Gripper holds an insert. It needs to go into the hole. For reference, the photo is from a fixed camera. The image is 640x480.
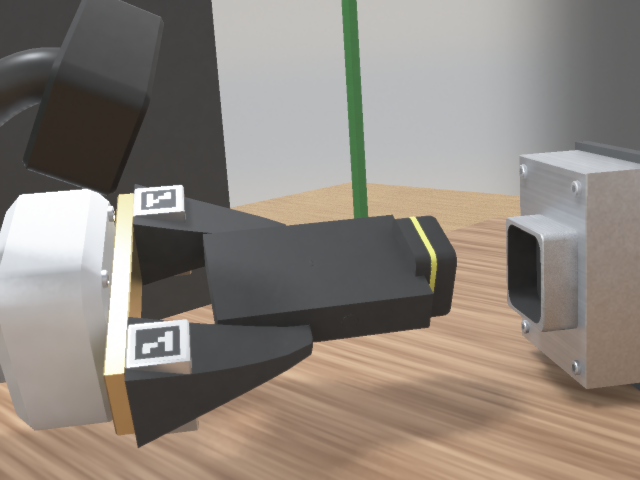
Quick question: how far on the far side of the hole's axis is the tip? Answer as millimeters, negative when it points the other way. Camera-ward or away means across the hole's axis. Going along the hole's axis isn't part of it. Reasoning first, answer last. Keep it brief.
Tip at (441, 264), hole at (523, 272)
Gap along the axis ≈ 28.8 mm
Pushed straight in, it lands at (523, 256)
Its miss has a component of 2.3 px toward the camera
Scale that way ≈ 1.07 px/mm
Offset = 2.3 / 1.07 = 2.1 mm
=> -2.1
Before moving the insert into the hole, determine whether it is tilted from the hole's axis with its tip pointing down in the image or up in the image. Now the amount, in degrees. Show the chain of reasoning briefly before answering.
Tip at (441, 264)
50 mm back along its center line: (294, 281)
If it were straight, that would be at (293, 279)
The difference has a component of 2.4 px down in the image
At about 3.08 px/mm, that's 2.4 / 3.08 = 0.8 mm
Its back end leans asin(0.8 / 50) = 1° that way, so its tip points up in the image
=> up, 1°
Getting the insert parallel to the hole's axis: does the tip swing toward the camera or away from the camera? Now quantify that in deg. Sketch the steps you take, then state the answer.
If it were straight, the insert would be seen about 75° from end-on
It's seen about 72° from end-on
Its back end leans 75 - 72 = 3° toward the camera, so its tip points away from the camera
=> toward, 3°
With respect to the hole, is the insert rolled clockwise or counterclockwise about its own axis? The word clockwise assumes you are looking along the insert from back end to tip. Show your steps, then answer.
Across its tip, its midline runs from (437, 293) to (445, 233)
Matched to the hole, that would run from (442, 300) to (440, 228)
So it's rolled about 23° clockwise
=> clockwise
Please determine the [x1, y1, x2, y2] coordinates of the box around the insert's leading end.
[426, 213, 458, 316]
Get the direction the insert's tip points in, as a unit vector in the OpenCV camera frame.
[0.98, -0.10, 0.18]
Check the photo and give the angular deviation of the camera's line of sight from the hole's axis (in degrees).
69°
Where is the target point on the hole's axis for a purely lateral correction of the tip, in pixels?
(441, 281)
